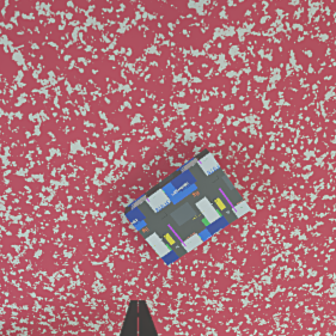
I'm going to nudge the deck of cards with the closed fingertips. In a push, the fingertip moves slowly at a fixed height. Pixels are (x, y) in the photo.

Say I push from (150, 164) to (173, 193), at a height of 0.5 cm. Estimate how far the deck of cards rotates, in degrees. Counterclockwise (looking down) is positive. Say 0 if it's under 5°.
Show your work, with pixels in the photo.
In the photo, it goes mostly down.
The center of mass is at (186, 208).
The push's line passes through the center of mass.
Pushing down, through the center of mass, slides it with almost no turn.
Answer: 0
